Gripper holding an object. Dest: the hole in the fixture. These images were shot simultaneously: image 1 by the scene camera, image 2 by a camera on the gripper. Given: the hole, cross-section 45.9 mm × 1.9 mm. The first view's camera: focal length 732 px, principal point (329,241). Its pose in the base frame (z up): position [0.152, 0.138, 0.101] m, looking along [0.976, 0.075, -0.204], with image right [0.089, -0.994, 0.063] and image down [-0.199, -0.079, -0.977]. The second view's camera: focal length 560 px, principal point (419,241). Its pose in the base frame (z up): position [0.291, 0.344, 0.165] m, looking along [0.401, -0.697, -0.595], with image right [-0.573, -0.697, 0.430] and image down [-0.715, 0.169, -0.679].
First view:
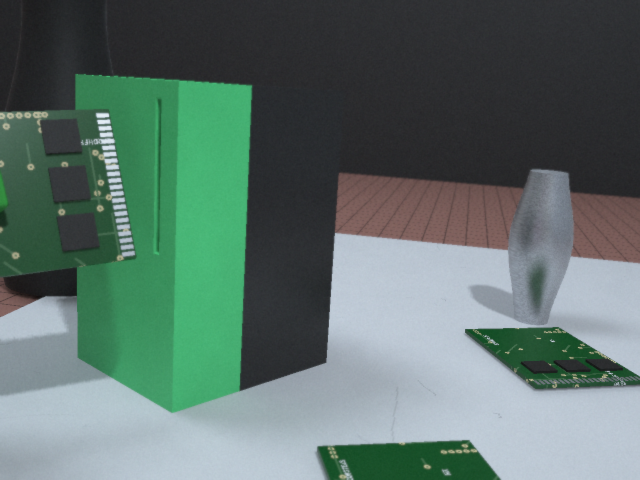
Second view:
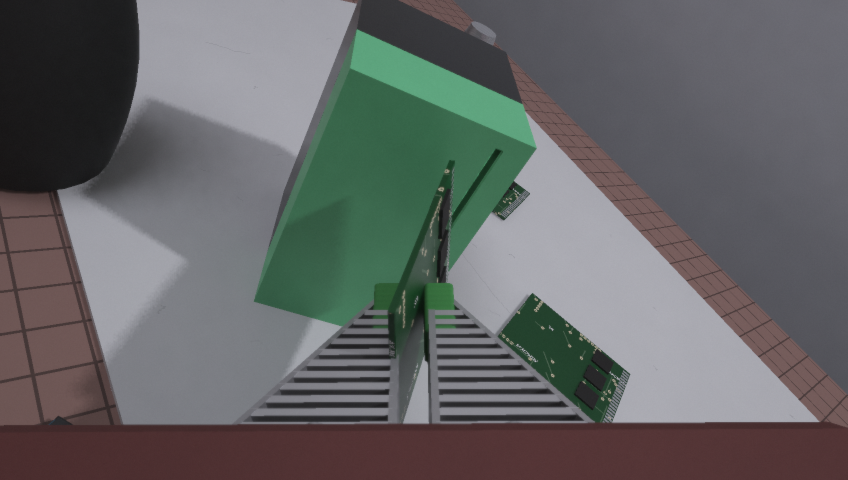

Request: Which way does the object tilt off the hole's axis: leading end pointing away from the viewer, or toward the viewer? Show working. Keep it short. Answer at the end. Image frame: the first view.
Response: If it were straight, the object would be seen about 59° from end-on
It's seen about 75° from end-on
Its tail end leans 75 - 59 = 16° away from the viewer, so its leading end points toward the viewer
So: toward

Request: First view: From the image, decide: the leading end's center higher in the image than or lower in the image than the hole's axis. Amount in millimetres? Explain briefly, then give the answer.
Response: Leading end at (122,183), hole at (157,177)
Gap along the axis ≈ 9.1 mm
Pushed straight in, it lands at (149,181)
Its miss has a component of 3.7 px toward the bottom of the picture
Scale that way ≈ 3.35 px/mm
Offset = 3.7 / 3.35 = 1.1 mm
So: 1.1 mm lower

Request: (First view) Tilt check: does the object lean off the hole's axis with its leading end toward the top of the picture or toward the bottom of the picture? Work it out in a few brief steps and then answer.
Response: Leading end at (122,183)
30 mm back along its center line: (12,192)
If it were straight, that would be at (21,188)
The difference has a component of 3.1 px toward the bottom of the picture
At about 3.75 px/mm, that's 3.1 / 3.75 = 0.8 mm
Its tail end leans asin(0.8 / 30) = 2° that way, so its leading end points toward the top of the picture
So: up

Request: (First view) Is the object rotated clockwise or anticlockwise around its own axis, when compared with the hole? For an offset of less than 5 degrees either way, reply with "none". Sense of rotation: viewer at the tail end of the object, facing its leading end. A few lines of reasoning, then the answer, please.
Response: Across its leading end, its midline runs from (108,110) to (136,257)
Matched to the hole, that would run from (117,105) to (126,256)
So it's rolled about 25° anticlockwise
So: anticlockwise

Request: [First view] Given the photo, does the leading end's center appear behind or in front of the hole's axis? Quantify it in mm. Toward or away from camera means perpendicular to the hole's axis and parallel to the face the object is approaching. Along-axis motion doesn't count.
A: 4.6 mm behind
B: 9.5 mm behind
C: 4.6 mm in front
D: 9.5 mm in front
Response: A
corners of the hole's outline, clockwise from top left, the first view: (156,99), (160,99), (158,252), (154,251)
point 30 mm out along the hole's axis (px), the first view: (61,182)
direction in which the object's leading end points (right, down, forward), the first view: [0.85, -0.12, 0.51]
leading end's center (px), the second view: (448,224)
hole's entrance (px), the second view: (461,206)
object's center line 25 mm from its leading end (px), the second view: (430,277)
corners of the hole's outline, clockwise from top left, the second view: (495,149), (501,152), (432,254), (427,252)
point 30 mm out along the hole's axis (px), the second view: (469,272)
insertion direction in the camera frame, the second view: [-0.02, -0.67, 0.75]
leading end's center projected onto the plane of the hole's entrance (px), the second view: (447,205)

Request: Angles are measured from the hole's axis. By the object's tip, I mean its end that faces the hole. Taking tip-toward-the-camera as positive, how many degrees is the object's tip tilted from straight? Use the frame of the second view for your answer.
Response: -5 degrees

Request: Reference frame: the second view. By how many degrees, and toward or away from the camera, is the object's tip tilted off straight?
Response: 5 degrees, away from the camera.

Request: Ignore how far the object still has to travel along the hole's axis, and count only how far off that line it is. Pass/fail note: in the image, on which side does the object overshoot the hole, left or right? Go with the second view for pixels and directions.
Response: Left

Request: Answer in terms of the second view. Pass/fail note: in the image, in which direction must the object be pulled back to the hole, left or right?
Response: Right

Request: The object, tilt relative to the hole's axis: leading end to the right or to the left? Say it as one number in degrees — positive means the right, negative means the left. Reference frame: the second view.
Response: 15

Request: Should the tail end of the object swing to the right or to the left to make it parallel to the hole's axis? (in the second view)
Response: right
